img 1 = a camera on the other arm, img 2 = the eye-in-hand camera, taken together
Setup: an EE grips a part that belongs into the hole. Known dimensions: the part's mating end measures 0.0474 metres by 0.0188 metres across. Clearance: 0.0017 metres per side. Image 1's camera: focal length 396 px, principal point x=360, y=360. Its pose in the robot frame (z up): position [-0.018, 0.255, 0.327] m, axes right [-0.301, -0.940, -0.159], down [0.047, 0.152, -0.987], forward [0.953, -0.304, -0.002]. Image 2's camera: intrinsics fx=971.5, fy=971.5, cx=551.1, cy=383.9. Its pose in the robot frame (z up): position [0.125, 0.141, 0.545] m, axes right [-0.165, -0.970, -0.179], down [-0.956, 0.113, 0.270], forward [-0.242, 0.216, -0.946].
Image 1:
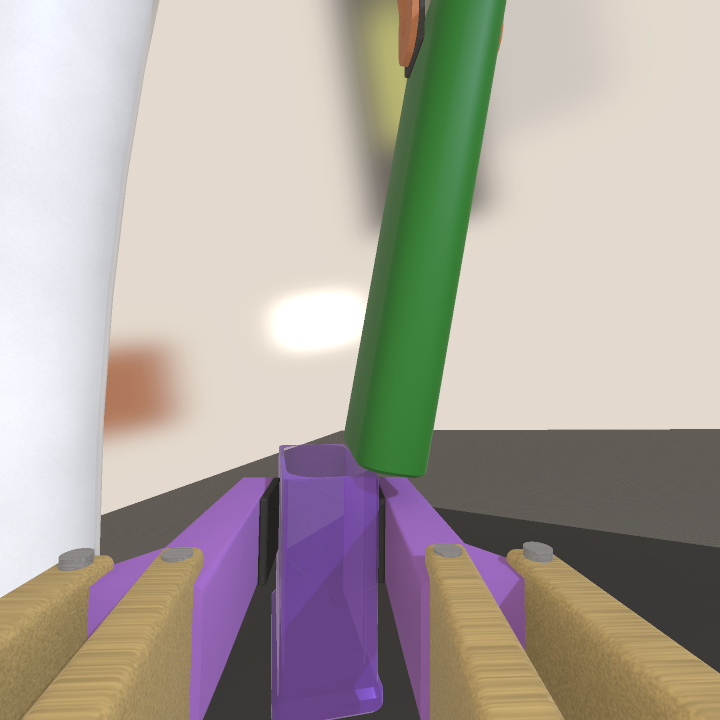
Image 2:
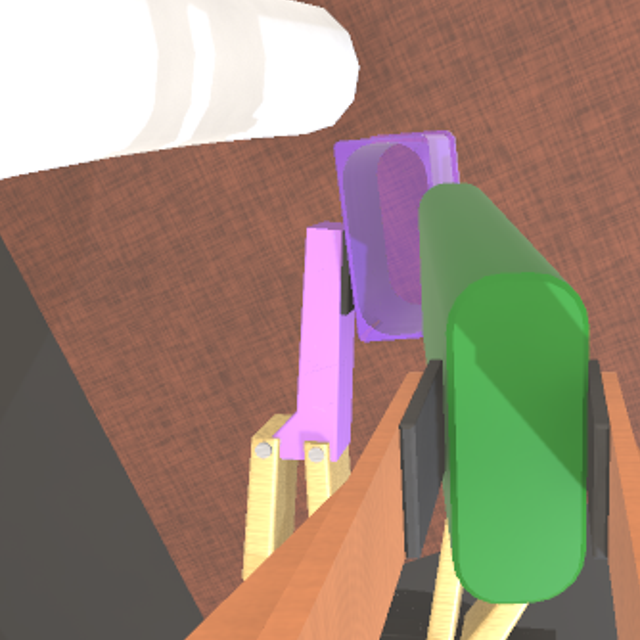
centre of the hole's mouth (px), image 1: x=320, y=457
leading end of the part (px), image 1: x=378, y=454
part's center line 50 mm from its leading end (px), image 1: x=406, y=292
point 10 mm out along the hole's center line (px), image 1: x=320, y=425
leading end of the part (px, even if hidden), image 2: x=456, y=273
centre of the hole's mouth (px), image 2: x=392, y=241
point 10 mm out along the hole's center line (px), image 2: x=385, y=245
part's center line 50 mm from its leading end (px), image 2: x=470, y=313
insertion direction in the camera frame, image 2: [0.00, -0.25, 0.97]
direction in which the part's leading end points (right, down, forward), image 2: [-0.16, -0.28, 0.95]
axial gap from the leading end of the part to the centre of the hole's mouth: 2.2 mm
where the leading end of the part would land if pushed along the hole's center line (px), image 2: x=457, y=272
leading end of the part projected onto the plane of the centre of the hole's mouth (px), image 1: x=378, y=462
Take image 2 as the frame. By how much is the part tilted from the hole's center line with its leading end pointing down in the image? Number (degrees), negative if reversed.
-2.4
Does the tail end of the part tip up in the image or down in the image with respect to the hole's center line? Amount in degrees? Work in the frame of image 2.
down, 2.4°
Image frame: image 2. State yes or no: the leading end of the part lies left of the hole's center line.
no
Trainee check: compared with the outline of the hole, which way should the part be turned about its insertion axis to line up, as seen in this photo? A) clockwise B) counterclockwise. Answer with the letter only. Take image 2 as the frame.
B
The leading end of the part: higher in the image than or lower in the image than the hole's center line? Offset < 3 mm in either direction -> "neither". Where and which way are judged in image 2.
lower
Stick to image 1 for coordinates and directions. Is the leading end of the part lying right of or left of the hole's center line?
right
